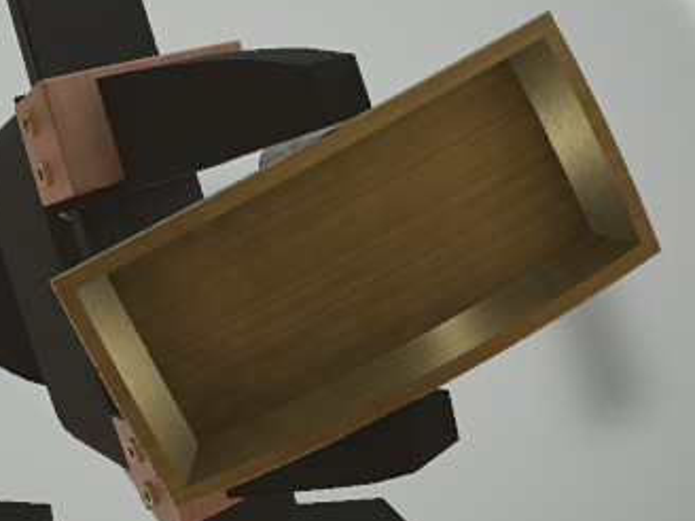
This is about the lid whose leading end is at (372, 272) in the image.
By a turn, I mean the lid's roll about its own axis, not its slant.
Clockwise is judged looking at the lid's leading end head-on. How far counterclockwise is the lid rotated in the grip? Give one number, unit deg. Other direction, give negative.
+11
